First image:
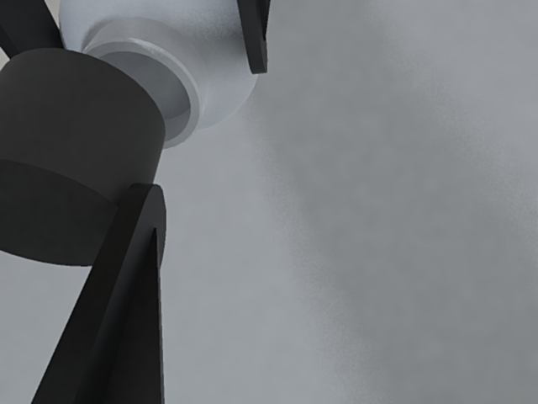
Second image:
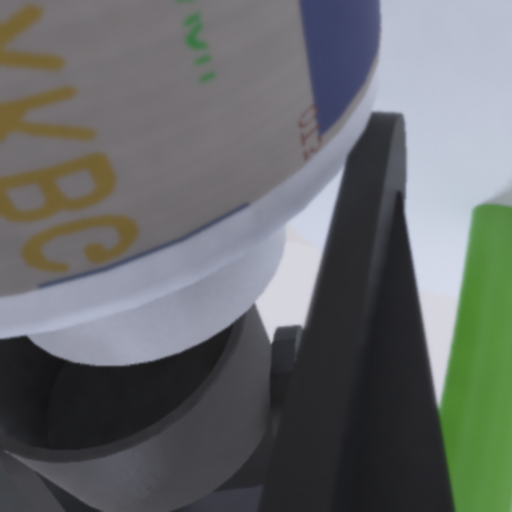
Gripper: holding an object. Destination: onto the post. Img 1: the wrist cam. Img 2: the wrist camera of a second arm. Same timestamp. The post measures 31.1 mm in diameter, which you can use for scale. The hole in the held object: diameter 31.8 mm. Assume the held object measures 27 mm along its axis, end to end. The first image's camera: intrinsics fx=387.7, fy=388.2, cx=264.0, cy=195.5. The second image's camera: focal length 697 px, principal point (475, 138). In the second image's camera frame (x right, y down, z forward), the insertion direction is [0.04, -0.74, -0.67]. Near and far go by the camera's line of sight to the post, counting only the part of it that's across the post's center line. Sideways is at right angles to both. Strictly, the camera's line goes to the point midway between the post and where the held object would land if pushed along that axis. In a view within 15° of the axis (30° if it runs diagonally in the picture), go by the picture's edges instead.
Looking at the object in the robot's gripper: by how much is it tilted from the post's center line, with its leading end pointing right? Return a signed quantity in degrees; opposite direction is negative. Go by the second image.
-4
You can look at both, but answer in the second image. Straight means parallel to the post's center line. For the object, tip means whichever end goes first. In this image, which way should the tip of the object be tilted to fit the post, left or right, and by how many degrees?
Right, 4 degrees
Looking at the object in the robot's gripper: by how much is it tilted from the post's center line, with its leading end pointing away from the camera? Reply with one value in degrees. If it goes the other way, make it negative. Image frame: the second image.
-7
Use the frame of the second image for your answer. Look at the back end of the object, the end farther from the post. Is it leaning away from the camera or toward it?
Away
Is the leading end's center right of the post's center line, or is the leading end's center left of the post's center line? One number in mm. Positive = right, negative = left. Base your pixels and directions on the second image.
-8.0
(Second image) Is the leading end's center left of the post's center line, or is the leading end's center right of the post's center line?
left
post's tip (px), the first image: (138, 102)
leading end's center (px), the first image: (86, 117)
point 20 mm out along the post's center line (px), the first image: (112, 155)
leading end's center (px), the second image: (108, 320)
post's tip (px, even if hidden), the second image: (156, 251)
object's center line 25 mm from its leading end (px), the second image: (163, 390)
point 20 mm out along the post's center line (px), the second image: (194, 340)
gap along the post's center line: 10.5 mm
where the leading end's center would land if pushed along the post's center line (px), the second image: (81, 270)
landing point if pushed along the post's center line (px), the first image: (102, 92)
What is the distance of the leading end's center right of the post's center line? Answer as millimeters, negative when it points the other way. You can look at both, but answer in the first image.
-7.9
